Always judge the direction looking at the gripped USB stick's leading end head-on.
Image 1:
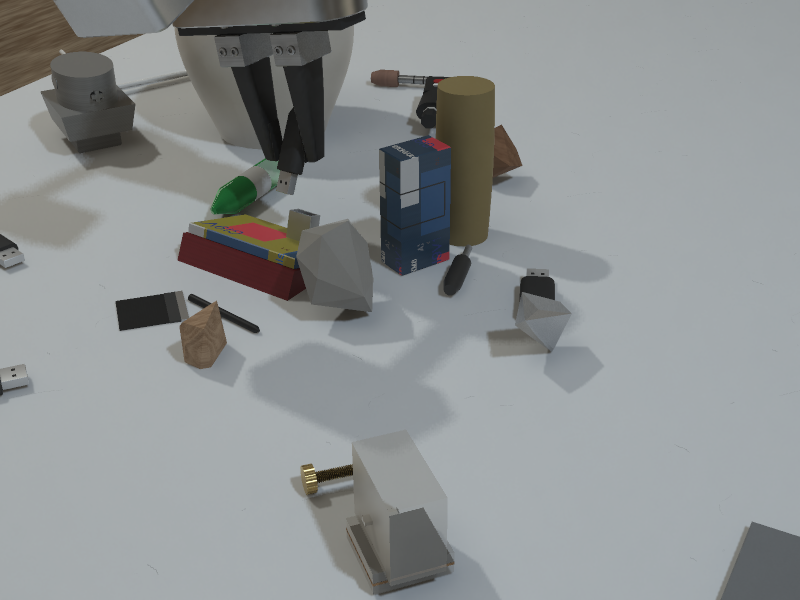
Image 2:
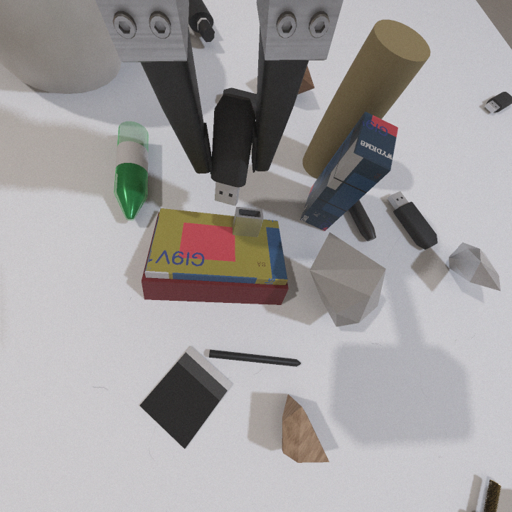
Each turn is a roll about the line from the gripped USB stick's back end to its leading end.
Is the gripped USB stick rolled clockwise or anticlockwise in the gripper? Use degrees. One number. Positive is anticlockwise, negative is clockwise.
19
